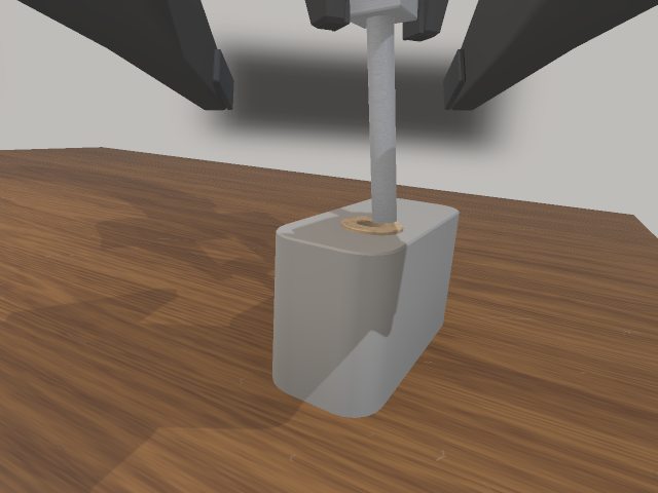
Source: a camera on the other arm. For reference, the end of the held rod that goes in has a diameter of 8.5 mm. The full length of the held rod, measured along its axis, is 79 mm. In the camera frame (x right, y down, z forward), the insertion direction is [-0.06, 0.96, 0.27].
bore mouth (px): (372, 223)
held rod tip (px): (384, 220)
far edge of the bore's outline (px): (372, 220)
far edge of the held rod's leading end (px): (384, 218)
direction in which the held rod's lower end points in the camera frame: [0.05, 0.97, 0.25]
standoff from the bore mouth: 0.9 mm
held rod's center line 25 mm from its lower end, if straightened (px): (391, 147)
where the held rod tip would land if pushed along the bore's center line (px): (384, 223)
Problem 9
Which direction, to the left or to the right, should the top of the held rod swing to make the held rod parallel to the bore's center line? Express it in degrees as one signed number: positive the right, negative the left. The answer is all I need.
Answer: +7
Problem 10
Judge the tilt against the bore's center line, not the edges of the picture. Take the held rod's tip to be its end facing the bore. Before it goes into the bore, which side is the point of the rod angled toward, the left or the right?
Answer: It's angled toward the right.
